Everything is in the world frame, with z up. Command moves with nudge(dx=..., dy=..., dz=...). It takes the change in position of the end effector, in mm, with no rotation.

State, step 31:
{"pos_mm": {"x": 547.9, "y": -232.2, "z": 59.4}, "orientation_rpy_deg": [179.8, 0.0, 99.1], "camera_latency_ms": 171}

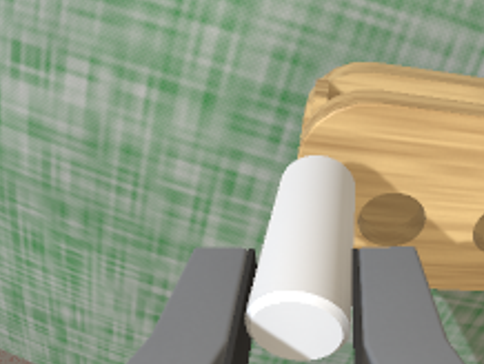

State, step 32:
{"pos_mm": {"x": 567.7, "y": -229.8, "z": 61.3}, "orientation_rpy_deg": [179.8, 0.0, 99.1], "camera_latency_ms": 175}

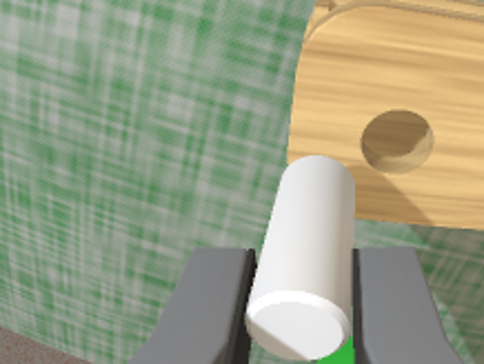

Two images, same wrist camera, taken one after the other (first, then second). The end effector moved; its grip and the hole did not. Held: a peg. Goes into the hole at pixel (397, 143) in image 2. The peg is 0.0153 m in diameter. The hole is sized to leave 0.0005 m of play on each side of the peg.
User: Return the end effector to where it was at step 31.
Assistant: nudge(dx=-19.8, dy=-2.4, dz=-1.9)

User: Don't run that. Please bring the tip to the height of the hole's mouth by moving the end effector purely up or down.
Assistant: nudge(dx=0.0, dy=0.0, dz=-10.1)

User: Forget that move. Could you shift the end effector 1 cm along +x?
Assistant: nudge(dx=10.0, dy=0.0, dz=0.0)

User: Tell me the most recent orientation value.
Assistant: [179.8, 0.0, 99.1]
